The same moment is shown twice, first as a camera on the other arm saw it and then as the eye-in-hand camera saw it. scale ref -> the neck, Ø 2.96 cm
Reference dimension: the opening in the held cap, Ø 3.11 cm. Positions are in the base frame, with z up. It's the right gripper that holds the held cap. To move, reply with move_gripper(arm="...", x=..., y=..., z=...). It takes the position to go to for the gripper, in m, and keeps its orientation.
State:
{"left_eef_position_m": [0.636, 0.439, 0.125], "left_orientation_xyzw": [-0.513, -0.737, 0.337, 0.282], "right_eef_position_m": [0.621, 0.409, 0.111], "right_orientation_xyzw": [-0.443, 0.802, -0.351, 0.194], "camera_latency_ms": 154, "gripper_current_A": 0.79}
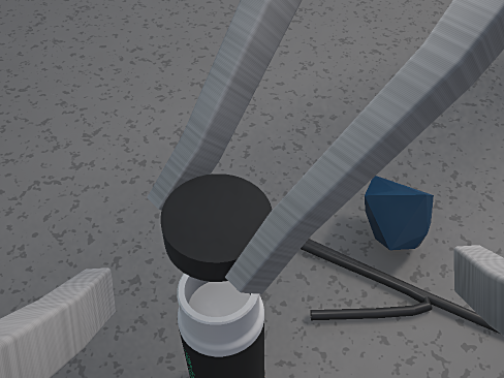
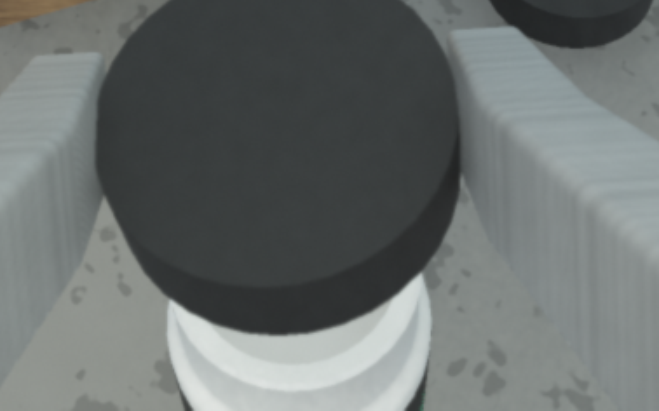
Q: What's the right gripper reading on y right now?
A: 0.409
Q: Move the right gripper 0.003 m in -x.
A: move_gripper(arm="right", x=0.618, y=0.409, z=0.111)
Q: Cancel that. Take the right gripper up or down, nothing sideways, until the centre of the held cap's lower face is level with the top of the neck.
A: move_gripper(arm="right", x=0.621, y=0.409, z=0.084)
